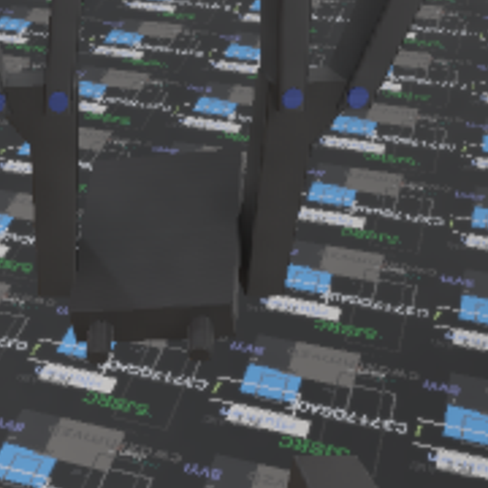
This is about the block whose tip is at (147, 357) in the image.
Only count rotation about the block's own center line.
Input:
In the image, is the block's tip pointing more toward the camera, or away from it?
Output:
Toward
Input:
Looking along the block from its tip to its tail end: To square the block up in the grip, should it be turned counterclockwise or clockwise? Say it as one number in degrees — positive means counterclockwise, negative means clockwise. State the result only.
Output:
-11.5
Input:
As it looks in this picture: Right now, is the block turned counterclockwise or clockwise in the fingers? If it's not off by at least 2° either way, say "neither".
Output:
Counterclockwise
